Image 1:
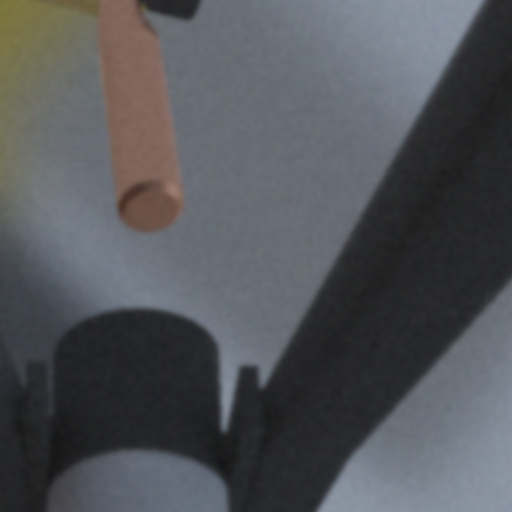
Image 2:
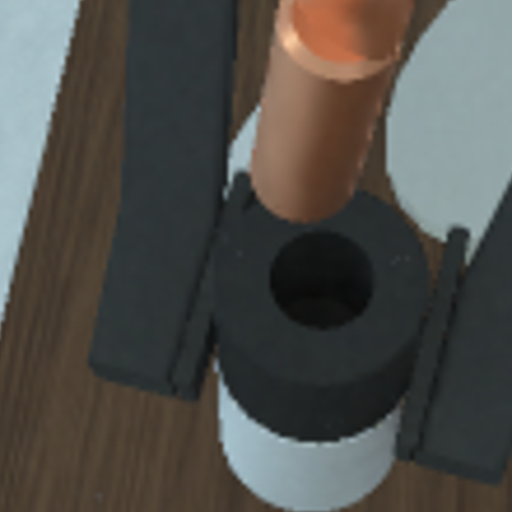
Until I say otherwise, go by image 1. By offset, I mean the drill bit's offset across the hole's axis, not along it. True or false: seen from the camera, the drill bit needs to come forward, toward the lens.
True
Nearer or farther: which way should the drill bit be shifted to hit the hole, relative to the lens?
Nearer
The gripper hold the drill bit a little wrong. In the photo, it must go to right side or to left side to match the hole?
Left side
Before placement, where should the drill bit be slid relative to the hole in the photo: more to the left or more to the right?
It should be slid more to the left.
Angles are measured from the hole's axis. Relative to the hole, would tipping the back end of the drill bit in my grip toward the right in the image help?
Yes
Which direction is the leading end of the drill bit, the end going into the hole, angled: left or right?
right
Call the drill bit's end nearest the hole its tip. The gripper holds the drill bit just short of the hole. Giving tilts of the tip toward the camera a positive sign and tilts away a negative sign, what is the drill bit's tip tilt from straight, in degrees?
+2°
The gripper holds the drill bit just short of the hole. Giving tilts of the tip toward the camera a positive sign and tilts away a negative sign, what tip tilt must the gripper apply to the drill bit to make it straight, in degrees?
-2°
